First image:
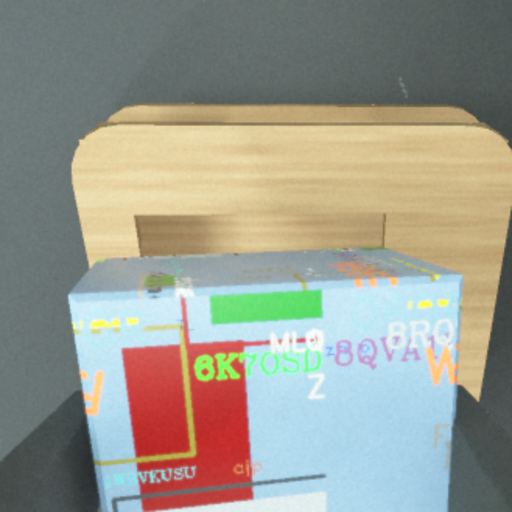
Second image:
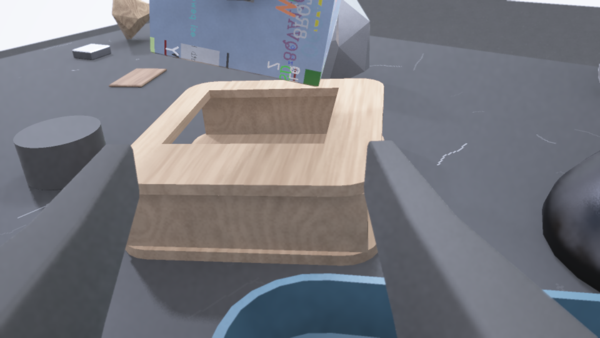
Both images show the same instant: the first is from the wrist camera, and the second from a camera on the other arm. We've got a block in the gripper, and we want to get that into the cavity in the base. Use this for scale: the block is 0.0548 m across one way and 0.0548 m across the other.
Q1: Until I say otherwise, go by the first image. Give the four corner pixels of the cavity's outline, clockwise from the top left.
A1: [133, 214], [386, 213], [373, 418], [166, 423]
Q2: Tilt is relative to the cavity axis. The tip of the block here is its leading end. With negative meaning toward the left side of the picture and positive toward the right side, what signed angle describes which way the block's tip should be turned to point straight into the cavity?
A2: +8.2°
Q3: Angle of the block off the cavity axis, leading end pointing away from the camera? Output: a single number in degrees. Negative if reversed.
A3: 14.6
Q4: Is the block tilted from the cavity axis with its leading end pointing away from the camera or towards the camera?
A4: Away
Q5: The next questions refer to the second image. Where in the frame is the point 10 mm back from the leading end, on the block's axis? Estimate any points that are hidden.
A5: [255, 9]
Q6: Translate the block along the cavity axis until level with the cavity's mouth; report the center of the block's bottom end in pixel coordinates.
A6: [261, 111]
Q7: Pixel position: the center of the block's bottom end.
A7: [253, 36]
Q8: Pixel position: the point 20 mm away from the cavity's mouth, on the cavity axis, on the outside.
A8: [252, 61]
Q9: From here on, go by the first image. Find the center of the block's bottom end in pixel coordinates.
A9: [253, 385]
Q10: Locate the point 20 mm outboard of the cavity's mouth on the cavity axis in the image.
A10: [264, 367]
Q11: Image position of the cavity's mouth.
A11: [266, 327]
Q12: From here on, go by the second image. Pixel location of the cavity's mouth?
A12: [258, 113]
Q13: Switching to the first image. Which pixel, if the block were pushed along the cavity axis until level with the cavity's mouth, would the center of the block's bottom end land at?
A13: [258, 325]
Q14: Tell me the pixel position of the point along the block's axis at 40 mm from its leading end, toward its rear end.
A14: [284, 461]
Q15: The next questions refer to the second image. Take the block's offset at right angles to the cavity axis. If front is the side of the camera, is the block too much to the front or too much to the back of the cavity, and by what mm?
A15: Too much to the back, 1.8 mm.
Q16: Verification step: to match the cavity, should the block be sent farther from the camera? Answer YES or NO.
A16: NO
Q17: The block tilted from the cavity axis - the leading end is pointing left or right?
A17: Left
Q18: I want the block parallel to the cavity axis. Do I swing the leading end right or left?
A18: Right
